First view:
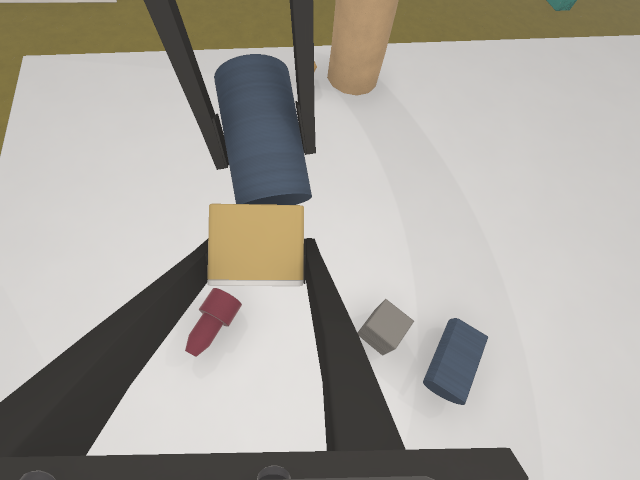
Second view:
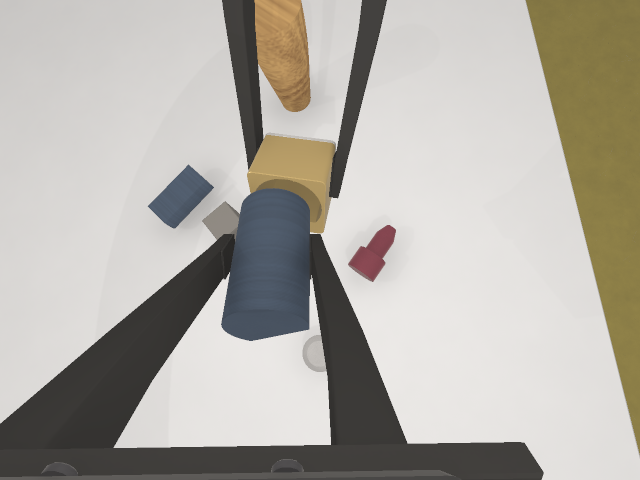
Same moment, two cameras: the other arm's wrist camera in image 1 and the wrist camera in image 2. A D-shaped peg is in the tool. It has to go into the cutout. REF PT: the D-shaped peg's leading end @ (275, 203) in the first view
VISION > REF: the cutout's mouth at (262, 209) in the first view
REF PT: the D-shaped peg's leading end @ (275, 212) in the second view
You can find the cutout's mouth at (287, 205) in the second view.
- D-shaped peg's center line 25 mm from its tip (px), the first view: (266, 156)
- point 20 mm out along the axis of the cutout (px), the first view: (262, 170)
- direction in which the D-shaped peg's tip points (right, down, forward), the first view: [0.18, 0.98, -0.05]
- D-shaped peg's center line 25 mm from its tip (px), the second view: (272, 249)
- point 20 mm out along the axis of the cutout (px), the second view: (278, 232)
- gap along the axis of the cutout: 4 mm
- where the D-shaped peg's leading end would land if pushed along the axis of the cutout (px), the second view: (277, 207)
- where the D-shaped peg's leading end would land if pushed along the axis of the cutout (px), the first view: (274, 210)
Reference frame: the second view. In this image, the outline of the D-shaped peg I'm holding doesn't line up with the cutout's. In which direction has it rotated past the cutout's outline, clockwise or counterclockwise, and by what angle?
Counterclockwise, 27°.
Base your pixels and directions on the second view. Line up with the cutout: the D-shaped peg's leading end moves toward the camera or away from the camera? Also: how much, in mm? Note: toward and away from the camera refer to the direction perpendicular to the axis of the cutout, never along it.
5 mm toward
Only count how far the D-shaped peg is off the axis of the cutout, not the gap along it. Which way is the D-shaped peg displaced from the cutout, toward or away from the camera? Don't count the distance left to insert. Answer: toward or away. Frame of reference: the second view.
away
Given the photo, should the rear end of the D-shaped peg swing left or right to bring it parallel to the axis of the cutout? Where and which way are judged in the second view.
left
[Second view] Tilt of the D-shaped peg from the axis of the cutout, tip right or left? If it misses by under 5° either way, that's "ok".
left
